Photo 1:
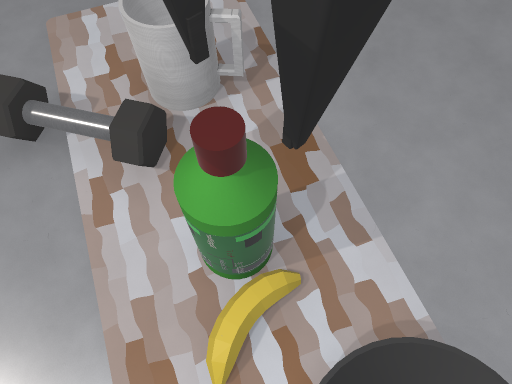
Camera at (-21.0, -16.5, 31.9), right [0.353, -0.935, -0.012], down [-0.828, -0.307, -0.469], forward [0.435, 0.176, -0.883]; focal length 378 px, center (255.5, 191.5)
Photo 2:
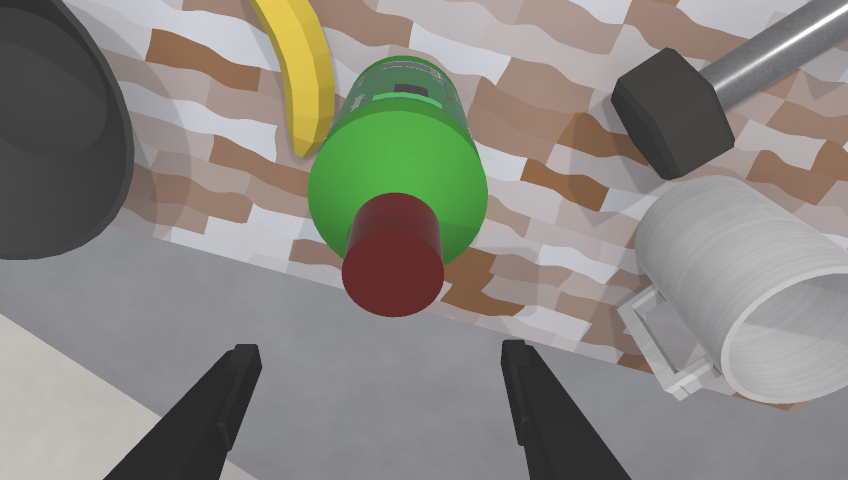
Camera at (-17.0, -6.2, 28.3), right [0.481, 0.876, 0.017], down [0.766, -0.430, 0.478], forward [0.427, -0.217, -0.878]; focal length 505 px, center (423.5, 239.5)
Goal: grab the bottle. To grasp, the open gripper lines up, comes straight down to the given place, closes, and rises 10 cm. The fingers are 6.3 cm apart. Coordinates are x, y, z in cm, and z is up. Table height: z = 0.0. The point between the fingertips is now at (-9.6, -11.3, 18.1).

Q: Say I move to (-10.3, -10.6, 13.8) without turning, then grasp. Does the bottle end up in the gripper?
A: Yes

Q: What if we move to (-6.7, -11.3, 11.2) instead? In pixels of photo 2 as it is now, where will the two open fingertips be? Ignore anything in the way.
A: (350, 287) and (505, 285)
